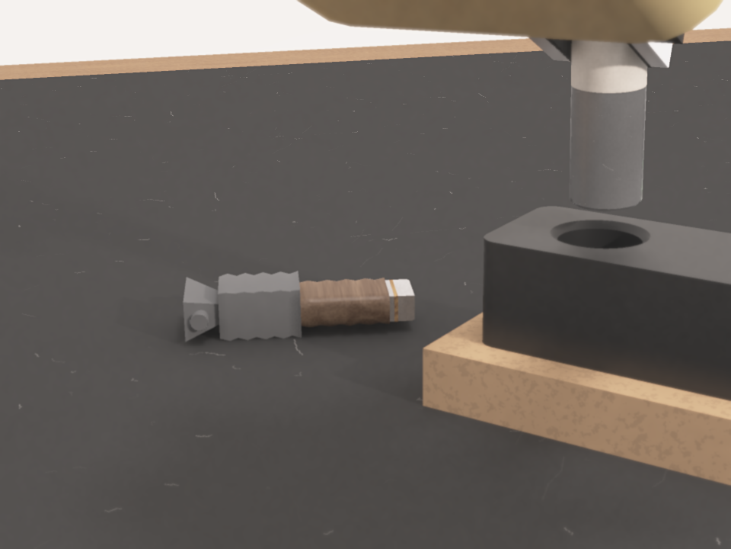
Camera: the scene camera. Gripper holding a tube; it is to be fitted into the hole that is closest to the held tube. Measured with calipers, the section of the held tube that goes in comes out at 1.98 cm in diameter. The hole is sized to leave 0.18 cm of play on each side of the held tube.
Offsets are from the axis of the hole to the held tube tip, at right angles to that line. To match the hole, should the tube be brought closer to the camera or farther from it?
Closer
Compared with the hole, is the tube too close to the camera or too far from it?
Too far
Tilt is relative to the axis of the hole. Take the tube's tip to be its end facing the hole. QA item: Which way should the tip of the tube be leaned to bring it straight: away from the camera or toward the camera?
The tip should be leaned 3° toward the camera.
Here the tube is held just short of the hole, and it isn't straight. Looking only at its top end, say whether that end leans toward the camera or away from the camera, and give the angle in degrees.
Toward the camera, 3°
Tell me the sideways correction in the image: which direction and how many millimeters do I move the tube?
Left, 1.0 mm
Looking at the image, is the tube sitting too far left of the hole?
No
